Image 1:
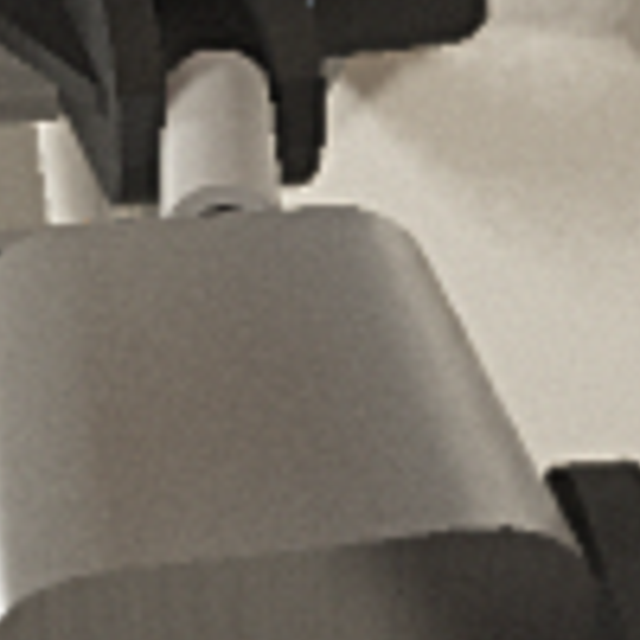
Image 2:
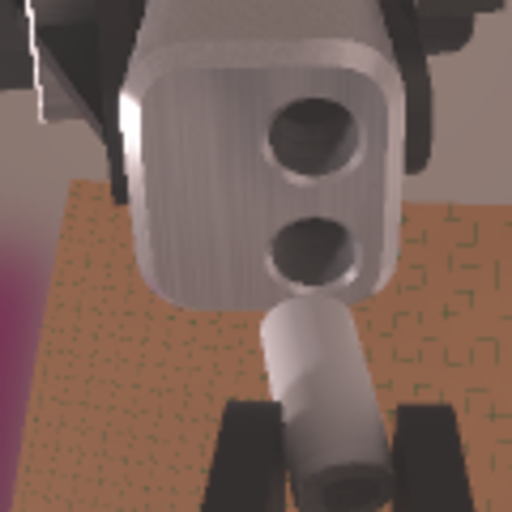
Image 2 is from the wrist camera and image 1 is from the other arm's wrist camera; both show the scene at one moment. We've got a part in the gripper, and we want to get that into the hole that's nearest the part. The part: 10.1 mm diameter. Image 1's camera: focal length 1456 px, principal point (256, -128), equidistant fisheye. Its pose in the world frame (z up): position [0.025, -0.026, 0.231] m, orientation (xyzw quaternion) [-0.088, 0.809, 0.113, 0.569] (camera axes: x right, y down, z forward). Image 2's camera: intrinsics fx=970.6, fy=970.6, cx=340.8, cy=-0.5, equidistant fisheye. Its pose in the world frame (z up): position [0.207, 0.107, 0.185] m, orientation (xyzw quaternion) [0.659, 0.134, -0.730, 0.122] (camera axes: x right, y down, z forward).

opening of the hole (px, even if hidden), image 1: (280, 315)
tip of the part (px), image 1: (223, 233)
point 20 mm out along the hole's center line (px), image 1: (237, 186)
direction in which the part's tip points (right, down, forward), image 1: [0.04, 0.39, -0.92]
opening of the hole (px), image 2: (314, 257)
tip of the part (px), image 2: (306, 327)
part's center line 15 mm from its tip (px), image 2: (332, 434)
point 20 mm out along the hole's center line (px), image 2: (324, 363)
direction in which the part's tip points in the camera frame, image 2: [-0.19, -0.45, 0.87]
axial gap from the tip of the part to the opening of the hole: 17.1 mm
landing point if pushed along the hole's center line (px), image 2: (300, 239)
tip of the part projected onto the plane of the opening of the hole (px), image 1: (256, 349)

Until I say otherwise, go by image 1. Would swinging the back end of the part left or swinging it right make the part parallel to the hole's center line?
left

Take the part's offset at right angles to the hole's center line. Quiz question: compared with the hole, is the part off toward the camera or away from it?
Away from it

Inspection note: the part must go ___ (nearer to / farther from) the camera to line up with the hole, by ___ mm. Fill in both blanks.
Nearer to, 2.3 mm

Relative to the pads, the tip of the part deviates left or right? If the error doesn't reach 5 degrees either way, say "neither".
left

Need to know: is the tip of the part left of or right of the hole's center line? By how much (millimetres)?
2.4 mm left

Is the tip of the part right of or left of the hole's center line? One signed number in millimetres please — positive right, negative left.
-2.4

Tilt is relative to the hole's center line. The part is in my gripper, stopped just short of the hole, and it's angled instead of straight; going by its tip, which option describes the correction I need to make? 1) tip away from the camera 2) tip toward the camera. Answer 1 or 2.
2
